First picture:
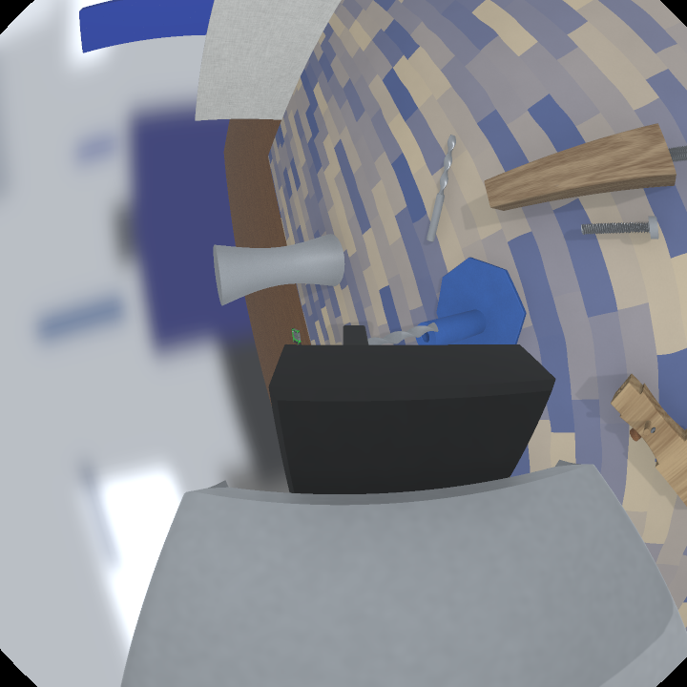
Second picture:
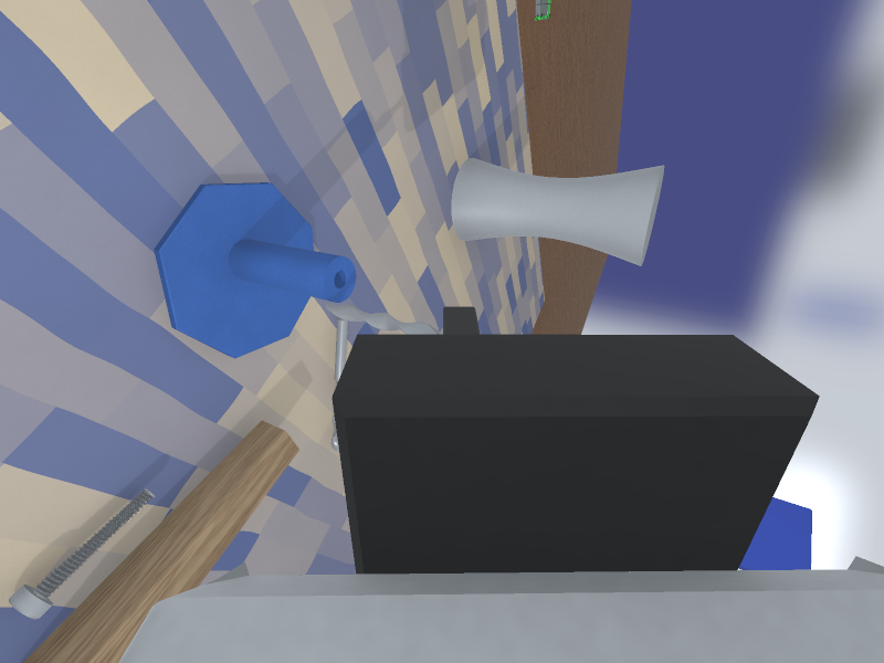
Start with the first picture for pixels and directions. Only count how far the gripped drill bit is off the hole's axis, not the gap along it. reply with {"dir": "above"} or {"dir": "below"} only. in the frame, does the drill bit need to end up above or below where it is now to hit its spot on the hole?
{"dir": "below"}

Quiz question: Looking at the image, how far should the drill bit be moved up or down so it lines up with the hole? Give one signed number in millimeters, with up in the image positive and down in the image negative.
-3.3 mm

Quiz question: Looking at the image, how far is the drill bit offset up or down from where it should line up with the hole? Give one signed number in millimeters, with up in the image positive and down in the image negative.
+3.3 mm

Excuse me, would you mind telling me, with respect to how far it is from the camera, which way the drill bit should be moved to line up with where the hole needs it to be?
Farther from the camera

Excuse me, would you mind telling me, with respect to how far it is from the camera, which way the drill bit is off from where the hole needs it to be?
Too near the camera
